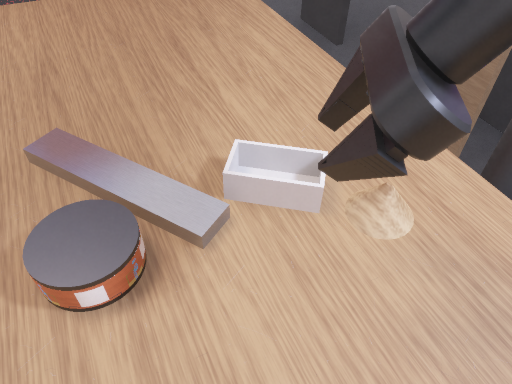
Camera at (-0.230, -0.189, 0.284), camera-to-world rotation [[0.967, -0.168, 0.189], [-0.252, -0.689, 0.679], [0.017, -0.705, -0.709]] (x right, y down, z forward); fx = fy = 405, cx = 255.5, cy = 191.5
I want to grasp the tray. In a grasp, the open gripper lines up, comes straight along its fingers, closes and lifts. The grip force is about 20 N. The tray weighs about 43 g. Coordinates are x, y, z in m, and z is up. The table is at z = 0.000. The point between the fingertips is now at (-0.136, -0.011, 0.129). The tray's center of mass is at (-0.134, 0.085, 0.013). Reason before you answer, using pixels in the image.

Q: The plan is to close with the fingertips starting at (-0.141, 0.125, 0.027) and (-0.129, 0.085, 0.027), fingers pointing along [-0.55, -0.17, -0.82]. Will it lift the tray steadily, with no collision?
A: Open fingertips: (258, 142) and (281, 166)
Their height above the table: 0.027 m
Way in: clear.
The fingers overlap it by 0.013 m from their tips.
Width at the pads: 0.022 m
Once gripped, the pads press on it head-on.
Weight: about 43 g
Center of mass: (275, 177)
The pads can hold that.
Answer: Yes
